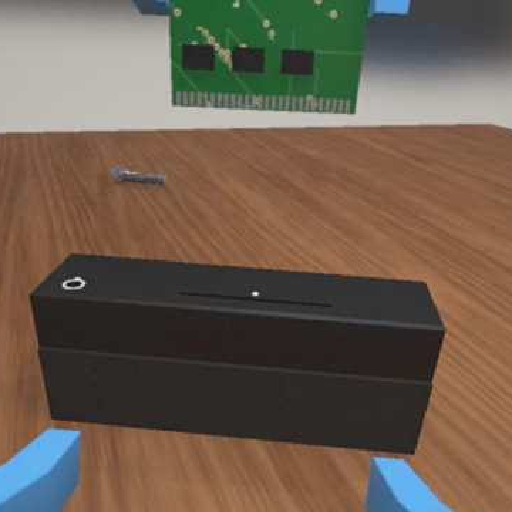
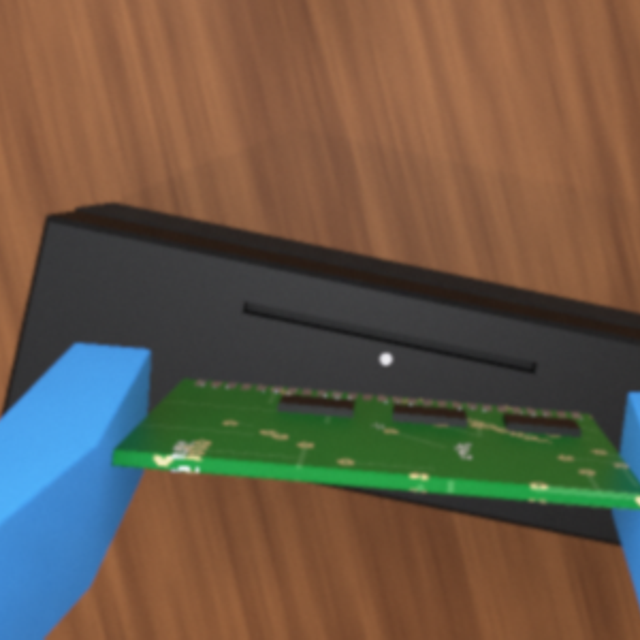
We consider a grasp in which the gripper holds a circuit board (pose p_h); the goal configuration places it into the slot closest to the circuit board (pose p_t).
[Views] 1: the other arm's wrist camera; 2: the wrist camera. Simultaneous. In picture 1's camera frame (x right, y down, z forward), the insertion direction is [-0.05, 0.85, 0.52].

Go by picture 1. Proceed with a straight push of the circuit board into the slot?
No. Turn the circuit board 7° clockwise, as seen from its back end. Then slide it straight in.
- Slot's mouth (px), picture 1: (254, 299)
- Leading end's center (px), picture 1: (264, 109)
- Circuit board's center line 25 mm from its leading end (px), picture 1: (269, 11)
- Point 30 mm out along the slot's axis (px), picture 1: (258, 218)
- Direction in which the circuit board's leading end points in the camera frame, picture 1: [-0.05, 0.85, 0.52]
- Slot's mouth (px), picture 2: (390, 338)
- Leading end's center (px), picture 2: (387, 402)
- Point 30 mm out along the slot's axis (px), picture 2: (389, 363)
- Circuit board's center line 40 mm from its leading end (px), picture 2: (383, 475)
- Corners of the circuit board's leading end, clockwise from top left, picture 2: (189, 378), (583, 413), (582, 425), (188, 390)
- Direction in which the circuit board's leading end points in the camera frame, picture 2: [-0.04, 0.03, 1.00]
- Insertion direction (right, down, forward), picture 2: [-0.04, 0.03, 1.00]
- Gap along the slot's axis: 63.5 mm
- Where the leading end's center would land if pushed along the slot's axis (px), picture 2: (390, 337)
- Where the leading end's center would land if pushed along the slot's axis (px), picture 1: (254, 299)
